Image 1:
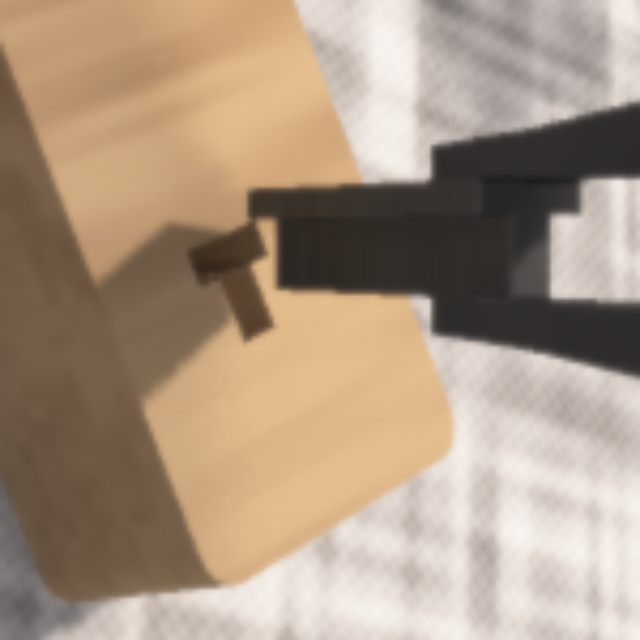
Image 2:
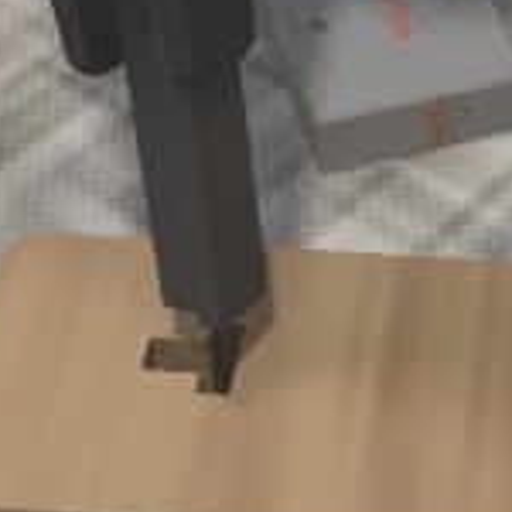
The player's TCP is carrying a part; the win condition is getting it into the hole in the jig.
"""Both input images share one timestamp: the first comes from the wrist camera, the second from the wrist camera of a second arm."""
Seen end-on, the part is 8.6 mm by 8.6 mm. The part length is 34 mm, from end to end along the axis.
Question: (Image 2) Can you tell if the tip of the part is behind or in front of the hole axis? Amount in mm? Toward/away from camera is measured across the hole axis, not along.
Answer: 1 mm in front
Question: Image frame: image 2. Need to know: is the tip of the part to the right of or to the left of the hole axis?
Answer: Right
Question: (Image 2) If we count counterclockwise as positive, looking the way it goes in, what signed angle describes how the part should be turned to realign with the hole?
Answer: 19°
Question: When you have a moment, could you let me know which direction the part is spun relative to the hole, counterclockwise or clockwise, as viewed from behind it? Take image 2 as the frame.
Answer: Clockwise
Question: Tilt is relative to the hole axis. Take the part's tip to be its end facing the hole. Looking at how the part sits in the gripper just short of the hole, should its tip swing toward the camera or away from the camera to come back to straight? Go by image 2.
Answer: Its tip should swing 21° away from the camera.
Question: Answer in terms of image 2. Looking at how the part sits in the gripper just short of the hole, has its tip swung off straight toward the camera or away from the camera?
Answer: Its tip has swung 21° toward the camera.
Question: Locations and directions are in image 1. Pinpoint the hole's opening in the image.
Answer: [240, 285]
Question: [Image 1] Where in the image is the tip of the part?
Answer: [291, 239]
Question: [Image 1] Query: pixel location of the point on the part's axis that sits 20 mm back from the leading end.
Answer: [422, 239]
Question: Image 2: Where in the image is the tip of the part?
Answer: [209, 306]
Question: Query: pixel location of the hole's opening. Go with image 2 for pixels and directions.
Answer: [191, 356]
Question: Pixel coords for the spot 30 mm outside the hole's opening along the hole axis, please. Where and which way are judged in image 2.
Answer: [153, 135]
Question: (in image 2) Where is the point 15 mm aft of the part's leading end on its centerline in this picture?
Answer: [188, 165]
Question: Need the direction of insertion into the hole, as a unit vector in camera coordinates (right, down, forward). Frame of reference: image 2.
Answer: [0.03, 0.68, 0.73]
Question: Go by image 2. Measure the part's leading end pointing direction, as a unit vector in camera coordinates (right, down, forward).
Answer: [0.08, 0.89, 0.44]
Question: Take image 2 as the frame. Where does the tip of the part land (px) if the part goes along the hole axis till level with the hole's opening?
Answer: [217, 357]
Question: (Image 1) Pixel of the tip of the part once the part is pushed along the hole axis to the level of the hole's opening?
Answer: [229, 257]
